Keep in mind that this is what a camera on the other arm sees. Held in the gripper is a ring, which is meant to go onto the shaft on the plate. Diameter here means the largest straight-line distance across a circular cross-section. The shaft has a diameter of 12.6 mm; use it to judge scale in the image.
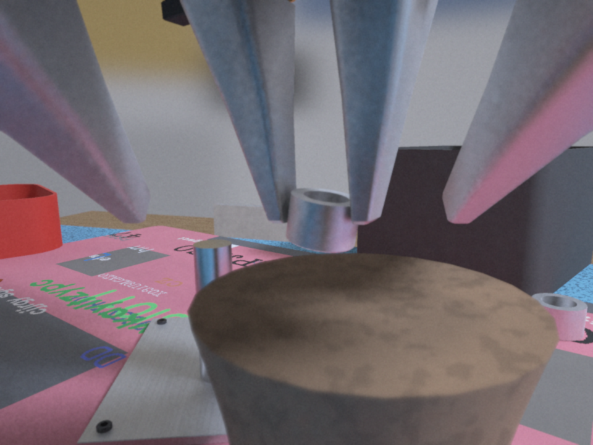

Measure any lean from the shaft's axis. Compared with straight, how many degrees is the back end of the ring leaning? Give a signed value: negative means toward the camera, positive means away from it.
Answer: -6°

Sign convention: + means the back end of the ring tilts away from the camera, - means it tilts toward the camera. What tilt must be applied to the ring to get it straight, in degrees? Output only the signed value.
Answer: +6

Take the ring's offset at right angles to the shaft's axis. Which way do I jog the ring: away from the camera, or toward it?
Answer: away

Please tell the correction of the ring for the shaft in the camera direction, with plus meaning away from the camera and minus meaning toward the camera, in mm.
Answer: +15.3 mm

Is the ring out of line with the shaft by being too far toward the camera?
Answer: Yes

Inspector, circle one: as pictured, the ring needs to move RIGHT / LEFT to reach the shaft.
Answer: Left

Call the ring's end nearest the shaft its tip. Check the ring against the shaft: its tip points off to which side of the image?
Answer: Left

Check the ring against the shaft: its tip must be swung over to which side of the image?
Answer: Right

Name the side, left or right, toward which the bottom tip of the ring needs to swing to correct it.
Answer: right
